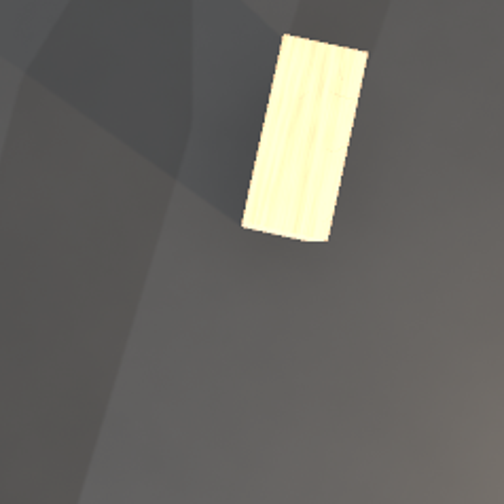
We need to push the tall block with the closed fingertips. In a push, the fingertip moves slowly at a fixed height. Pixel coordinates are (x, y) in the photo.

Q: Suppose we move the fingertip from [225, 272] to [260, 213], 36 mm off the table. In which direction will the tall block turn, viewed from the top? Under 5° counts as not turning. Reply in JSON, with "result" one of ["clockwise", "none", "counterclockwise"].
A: {"result": "none"}
